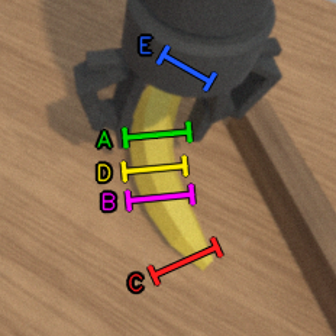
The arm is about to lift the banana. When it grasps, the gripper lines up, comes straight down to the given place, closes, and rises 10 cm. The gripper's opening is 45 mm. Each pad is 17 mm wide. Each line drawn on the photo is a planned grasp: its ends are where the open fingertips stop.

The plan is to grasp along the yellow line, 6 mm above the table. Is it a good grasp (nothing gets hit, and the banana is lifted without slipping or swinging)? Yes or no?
Yes
